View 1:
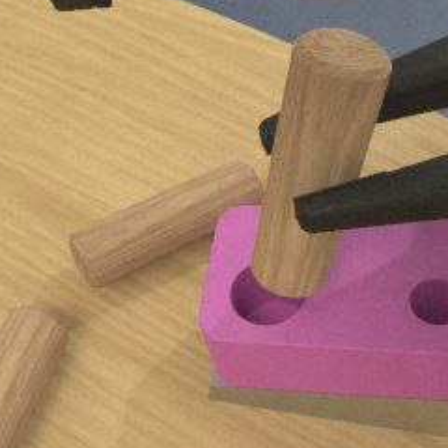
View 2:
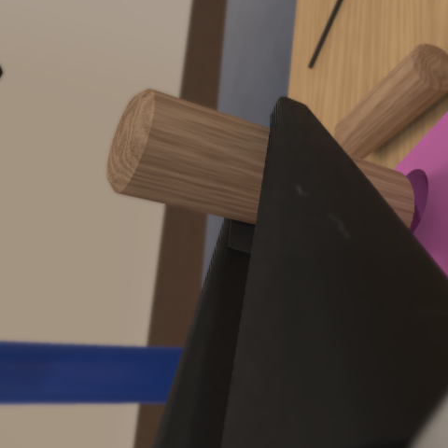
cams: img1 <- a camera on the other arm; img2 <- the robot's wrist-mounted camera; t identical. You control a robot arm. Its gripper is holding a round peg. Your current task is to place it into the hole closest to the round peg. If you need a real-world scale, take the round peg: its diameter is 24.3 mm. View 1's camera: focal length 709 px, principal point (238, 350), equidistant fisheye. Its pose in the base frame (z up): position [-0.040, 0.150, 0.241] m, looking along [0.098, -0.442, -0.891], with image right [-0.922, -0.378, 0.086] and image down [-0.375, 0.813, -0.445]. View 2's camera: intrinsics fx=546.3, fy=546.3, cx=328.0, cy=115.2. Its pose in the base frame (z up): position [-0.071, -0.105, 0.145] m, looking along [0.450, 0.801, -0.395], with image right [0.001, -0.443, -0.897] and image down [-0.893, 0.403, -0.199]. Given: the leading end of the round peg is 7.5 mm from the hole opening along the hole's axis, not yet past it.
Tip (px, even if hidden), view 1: (288, 272)
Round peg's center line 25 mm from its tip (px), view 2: (322, 192)
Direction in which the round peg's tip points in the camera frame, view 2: [0.80, 0.30, 0.52]
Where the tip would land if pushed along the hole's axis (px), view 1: (290, 285)
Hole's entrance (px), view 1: (267, 292)

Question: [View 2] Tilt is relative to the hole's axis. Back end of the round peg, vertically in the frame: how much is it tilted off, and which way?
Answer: 3.4°, down

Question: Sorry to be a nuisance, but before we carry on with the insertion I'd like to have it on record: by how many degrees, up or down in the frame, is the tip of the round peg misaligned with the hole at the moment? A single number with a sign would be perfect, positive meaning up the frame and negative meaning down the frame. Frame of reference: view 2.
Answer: +3.4°

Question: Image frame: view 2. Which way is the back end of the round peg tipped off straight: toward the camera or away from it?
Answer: The back end is tipped toward the camera.

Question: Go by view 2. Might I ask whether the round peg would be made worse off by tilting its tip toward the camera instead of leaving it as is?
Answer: No
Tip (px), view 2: (390, 211)

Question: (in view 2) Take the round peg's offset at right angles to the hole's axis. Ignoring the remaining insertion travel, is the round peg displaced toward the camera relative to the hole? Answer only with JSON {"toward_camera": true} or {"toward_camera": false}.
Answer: {"toward_camera": true}
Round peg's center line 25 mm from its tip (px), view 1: (303, 213)
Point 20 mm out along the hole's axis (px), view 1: (261, 255)

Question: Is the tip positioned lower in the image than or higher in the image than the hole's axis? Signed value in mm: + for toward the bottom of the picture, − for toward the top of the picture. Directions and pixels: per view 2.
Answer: +3.4

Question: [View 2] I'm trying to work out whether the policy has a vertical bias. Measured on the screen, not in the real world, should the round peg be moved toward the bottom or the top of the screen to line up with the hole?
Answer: Top
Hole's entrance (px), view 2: (406, 205)
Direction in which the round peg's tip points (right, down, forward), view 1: [-0.12, 0.60, 0.79]
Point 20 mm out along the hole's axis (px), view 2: (349, 184)
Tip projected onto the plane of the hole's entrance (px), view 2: (412, 219)

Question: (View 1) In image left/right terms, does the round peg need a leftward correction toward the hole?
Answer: Yes

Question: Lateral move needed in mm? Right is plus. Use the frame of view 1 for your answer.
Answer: -7.4 mm
